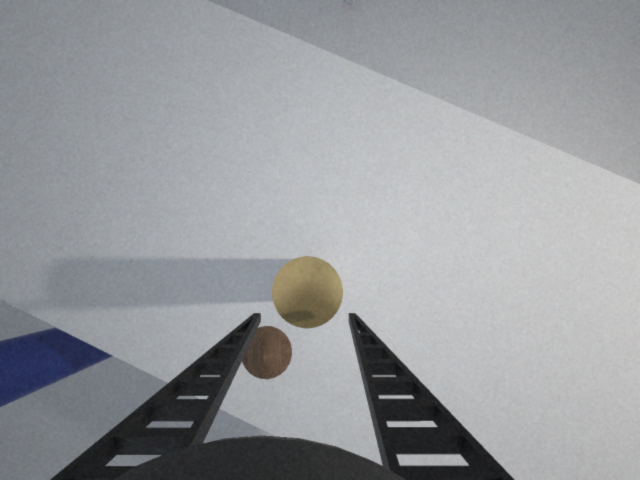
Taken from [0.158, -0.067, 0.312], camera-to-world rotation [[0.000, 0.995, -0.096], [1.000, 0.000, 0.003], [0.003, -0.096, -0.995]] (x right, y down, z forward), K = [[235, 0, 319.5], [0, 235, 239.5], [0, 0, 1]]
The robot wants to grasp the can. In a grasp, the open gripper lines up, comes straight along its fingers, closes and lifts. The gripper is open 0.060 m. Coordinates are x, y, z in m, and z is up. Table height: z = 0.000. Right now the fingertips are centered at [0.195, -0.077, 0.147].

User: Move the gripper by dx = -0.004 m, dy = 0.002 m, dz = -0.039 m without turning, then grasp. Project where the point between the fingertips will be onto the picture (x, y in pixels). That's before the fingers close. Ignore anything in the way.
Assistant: [309, 301]

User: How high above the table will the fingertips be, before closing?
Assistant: 0.107 m

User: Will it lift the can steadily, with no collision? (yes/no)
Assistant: yes
